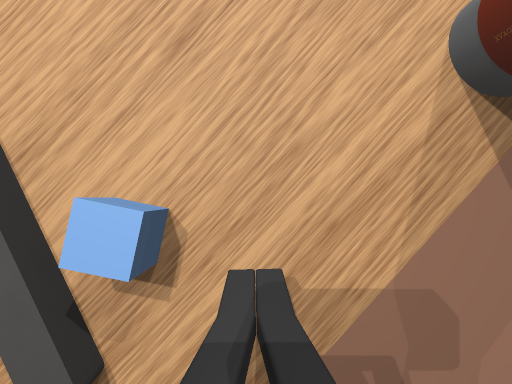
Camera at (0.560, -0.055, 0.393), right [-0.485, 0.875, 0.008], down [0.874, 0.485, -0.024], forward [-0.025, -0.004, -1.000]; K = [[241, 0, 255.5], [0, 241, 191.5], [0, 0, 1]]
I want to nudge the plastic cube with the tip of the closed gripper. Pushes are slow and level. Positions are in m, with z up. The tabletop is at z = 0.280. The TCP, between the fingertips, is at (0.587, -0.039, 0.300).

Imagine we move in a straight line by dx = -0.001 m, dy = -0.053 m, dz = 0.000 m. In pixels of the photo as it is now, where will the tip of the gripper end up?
(135, 210)

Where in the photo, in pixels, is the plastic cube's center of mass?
(120, 234)

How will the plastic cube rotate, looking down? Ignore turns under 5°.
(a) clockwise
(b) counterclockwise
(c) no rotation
b

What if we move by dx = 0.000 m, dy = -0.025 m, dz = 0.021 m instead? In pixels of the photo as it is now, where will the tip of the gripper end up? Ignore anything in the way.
(180, 262)

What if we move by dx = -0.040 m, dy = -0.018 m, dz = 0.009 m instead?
(266, 161)

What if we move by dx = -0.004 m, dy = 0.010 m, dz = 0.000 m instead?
(283, 284)

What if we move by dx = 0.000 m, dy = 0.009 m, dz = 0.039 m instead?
(292, 360)

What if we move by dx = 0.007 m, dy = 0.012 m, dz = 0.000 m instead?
(274, 312)
